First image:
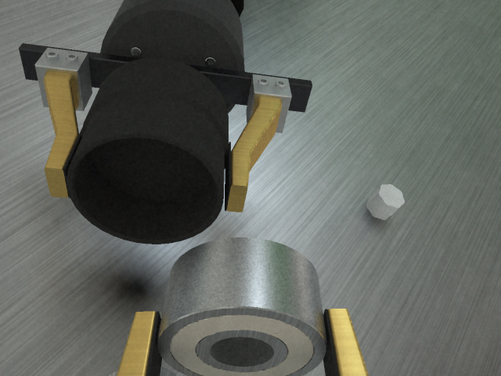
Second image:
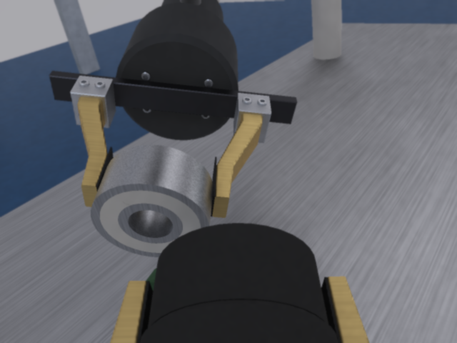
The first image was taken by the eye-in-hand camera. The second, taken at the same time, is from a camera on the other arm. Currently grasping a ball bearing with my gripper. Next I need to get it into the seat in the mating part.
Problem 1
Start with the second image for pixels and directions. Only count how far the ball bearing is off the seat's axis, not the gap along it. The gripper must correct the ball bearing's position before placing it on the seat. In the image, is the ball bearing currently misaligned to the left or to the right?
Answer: To the left
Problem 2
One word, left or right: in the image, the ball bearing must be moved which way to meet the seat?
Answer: right
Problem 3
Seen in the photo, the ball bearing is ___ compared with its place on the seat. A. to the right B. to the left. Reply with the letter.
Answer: B
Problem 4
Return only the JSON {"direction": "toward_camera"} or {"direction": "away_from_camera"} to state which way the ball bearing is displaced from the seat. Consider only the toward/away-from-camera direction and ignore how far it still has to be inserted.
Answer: {"direction": "away_from_camera"}
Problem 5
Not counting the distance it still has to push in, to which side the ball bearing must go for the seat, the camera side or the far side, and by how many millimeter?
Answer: To the camera side, 13.7 mm.
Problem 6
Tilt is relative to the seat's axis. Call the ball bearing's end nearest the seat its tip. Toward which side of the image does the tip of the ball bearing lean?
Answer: Left
